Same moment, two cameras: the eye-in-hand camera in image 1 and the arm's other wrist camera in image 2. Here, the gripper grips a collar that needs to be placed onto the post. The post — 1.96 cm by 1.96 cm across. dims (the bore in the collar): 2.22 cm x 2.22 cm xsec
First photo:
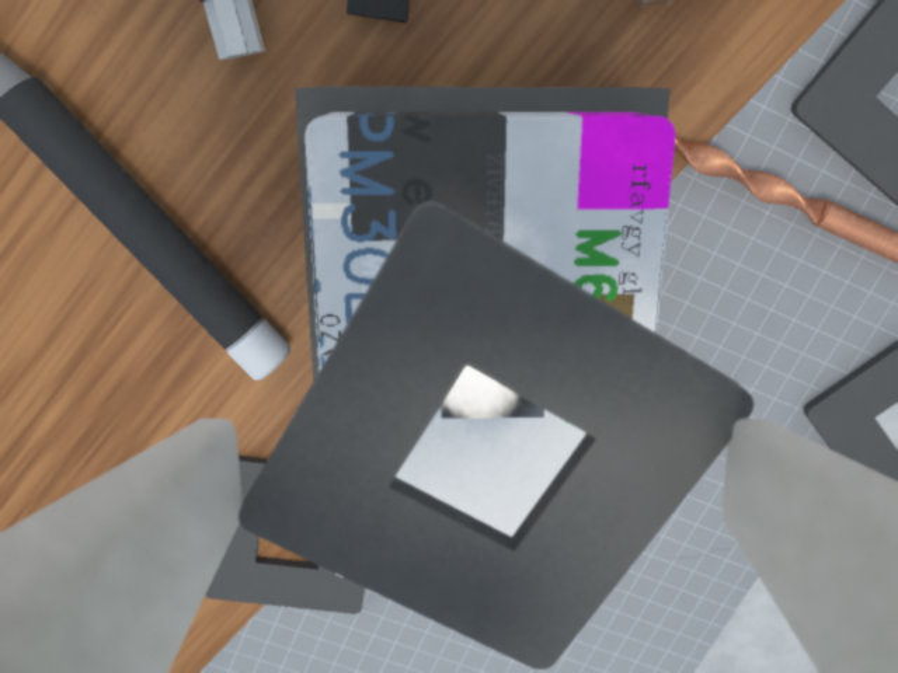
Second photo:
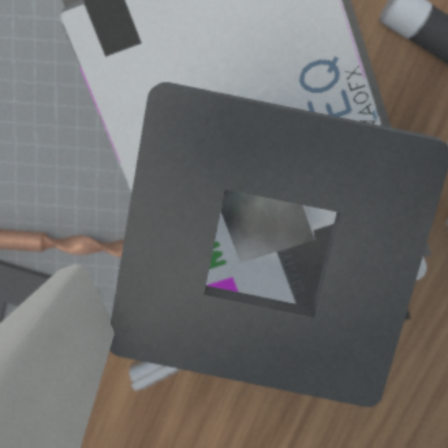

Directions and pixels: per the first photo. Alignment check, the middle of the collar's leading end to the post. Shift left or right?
right
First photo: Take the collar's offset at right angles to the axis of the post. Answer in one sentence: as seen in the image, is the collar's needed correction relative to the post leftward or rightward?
Its needed correction is rightward.
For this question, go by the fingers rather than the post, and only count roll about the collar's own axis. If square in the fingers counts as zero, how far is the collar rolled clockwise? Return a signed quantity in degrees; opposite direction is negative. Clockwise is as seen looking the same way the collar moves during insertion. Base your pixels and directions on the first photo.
31
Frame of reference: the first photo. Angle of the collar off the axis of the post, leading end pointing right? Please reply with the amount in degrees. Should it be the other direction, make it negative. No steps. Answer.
0
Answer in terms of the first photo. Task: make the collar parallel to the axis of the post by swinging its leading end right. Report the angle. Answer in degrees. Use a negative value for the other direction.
0
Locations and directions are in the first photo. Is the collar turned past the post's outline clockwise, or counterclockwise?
clockwise
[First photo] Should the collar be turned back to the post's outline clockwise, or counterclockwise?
counterclockwise
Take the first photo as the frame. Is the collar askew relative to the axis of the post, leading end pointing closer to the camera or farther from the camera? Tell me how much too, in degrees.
1° farther
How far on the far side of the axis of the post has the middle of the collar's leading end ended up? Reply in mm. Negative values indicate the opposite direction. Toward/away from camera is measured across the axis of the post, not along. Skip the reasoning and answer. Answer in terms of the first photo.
2.0
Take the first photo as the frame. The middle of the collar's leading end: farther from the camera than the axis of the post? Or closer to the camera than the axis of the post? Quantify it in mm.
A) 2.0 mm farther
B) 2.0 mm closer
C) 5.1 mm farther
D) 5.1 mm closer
A
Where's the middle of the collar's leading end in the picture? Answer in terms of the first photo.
(489, 450)
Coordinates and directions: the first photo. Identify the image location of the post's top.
(493, 370)
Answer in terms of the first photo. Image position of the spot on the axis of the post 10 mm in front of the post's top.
(498, 391)
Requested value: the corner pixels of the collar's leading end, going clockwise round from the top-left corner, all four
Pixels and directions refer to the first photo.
(424, 192), (750, 389), (542, 657), (238, 509)
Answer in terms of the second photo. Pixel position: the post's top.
(264, 216)
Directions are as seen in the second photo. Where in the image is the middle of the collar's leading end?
(270, 246)
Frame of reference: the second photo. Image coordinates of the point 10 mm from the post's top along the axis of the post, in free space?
(263, 231)
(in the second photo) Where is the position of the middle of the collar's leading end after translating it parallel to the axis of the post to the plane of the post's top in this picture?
(271, 203)
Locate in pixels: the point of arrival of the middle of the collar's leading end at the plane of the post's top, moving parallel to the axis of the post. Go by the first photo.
(477, 383)
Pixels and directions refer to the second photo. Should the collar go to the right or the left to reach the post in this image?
The left
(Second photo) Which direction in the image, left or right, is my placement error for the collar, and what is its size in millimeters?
Right, 1.7 mm
